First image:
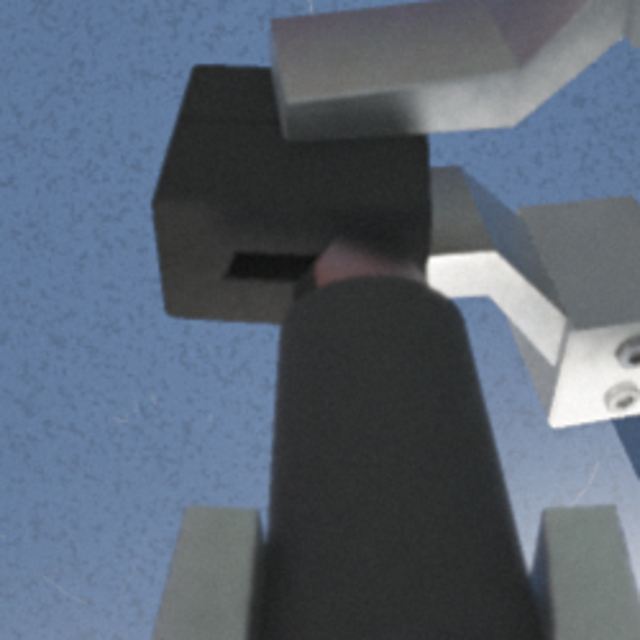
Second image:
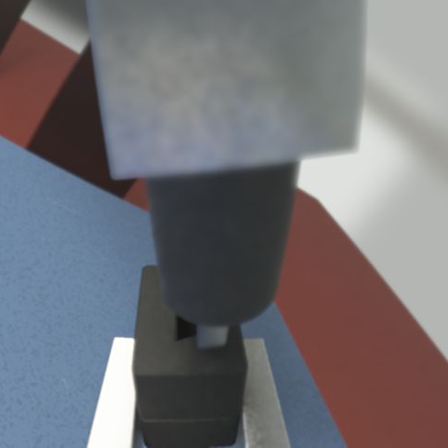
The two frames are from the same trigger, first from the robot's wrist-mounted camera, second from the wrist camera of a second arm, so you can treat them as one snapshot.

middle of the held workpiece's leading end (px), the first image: (365, 246)
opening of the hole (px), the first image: (291, 269)
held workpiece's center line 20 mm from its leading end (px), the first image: (381, 421)
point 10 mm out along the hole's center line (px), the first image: (282, 347)
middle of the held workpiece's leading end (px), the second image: (218, 335)
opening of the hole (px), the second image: (187, 310)
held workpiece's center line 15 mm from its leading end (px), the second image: (220, 256)
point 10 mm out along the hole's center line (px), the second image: (186, 259)
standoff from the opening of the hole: 1.0 mm
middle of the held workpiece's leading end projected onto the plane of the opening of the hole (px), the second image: (217, 340)
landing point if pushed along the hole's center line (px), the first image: (365, 238)

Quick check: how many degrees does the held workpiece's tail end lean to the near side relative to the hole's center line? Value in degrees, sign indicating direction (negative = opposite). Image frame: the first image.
-1

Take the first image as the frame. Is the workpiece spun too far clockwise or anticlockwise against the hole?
clockwise

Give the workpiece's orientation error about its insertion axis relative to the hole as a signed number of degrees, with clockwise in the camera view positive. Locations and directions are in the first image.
14°

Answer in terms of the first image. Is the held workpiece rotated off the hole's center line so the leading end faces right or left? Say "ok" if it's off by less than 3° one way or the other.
left

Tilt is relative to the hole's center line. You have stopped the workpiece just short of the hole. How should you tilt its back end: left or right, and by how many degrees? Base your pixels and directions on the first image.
Left, 5°

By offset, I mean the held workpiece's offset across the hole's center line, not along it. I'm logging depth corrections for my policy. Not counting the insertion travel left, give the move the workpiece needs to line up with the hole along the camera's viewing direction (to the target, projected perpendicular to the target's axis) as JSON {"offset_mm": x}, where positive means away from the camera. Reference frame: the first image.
{"offset_mm": 4.5}

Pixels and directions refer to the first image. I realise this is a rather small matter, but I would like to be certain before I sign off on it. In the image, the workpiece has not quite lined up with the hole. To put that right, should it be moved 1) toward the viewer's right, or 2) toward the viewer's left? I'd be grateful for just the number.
2

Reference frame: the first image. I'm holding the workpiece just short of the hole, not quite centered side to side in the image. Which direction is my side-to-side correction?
Leftward.
